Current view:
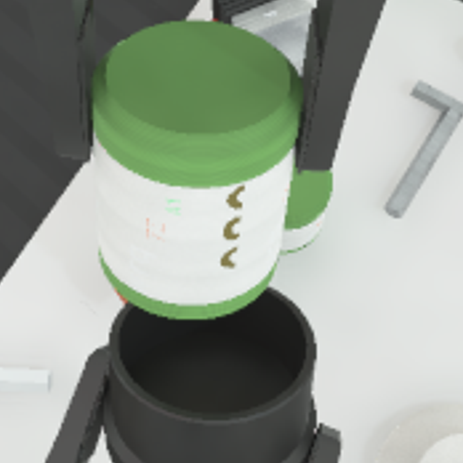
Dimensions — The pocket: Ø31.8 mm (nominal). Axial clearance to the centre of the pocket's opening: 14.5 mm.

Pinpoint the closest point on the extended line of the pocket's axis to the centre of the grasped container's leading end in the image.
(214, 274)
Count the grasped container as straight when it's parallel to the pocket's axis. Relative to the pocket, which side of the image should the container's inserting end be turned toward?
Right
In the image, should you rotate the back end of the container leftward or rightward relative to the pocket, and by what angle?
Leftward, 2°
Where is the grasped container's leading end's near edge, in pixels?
(185, 316)
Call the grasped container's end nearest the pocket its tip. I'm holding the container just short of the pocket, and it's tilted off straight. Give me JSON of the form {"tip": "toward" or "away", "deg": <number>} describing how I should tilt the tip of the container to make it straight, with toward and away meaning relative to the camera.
{"tip": "toward", "deg": 9}
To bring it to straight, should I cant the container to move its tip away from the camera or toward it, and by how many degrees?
Tip toward the camera, 9°
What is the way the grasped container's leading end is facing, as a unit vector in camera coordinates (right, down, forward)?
[-0.02, 0.72, 0.69]
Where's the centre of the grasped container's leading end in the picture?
(187, 255)
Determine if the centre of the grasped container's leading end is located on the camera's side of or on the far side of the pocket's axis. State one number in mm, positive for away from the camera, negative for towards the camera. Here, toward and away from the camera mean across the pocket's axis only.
4.5
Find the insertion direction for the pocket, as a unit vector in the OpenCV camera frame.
[0.00, 0.82, 0.58]
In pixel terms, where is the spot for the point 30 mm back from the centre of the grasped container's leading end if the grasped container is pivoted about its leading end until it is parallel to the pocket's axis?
(189, 97)
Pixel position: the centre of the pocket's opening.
(212, 339)
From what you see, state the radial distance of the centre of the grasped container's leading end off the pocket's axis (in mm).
6.3 mm
